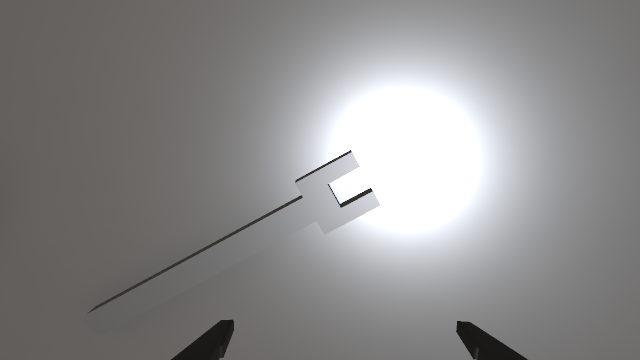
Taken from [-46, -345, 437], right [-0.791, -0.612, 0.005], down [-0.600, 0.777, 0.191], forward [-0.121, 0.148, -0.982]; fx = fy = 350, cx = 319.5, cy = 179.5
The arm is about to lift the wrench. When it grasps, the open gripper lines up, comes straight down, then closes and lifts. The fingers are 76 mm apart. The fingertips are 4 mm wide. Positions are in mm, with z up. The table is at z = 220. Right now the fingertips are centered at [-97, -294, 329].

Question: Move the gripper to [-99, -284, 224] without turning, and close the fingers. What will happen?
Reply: A finger hits the wrench on the way in.

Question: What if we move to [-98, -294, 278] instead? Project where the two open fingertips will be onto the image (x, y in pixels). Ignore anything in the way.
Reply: [260, 263] and [417, 264]
